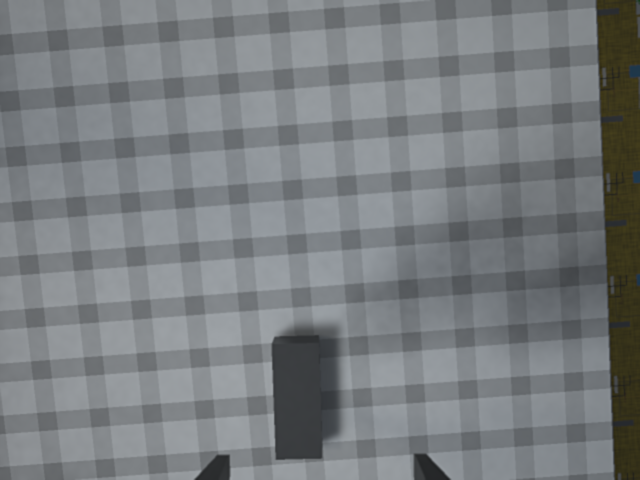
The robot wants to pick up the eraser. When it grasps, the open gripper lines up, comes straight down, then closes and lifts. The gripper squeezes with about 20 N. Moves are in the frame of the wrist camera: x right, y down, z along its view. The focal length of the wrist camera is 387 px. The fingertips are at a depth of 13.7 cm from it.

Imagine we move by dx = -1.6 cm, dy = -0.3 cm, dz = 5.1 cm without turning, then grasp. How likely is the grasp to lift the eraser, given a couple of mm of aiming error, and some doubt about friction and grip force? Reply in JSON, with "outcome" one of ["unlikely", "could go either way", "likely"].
{"outcome": "could go either way"}

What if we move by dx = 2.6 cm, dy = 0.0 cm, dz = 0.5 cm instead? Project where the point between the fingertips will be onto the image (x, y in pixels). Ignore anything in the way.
[393, 456]

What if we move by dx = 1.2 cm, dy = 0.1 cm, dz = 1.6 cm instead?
[353, 444]

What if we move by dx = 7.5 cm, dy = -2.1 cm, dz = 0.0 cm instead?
[532, 405]
